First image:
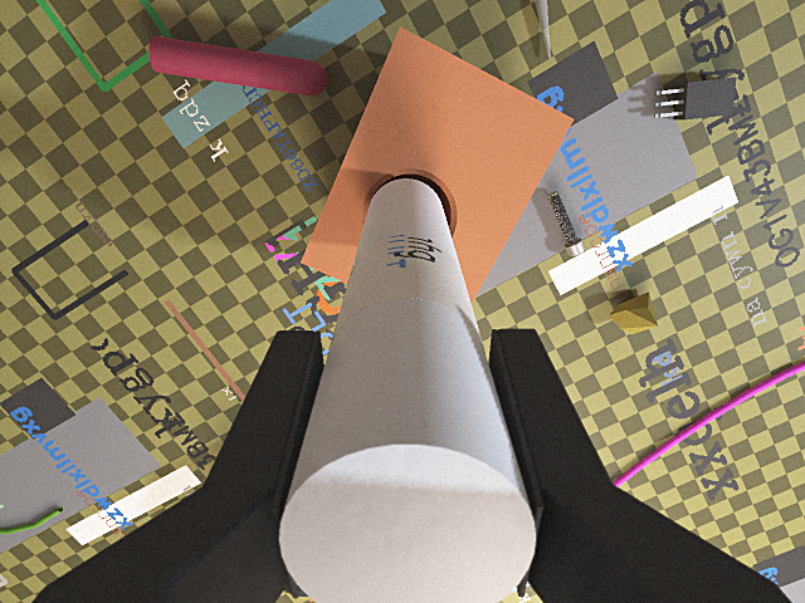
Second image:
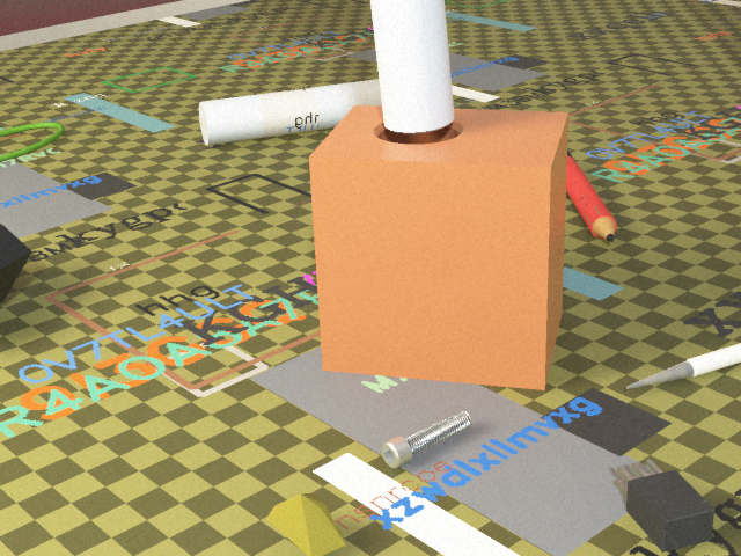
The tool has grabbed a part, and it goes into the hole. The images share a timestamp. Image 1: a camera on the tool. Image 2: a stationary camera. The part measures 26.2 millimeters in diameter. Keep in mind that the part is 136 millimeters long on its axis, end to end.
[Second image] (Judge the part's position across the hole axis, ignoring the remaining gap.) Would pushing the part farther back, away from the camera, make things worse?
Yes
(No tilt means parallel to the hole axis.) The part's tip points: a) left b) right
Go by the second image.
b
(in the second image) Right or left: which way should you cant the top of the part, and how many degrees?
Right, 4.2 degrees
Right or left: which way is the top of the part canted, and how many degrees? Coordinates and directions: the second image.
Left, 4.2 degrees
